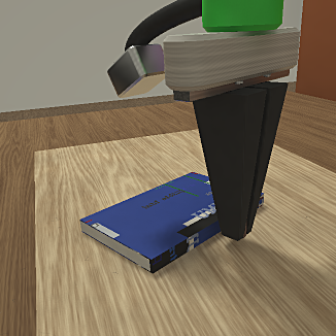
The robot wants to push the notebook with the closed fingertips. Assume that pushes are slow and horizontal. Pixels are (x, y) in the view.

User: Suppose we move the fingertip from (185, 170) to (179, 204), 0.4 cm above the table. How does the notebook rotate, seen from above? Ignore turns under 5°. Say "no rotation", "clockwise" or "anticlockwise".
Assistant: clockwise
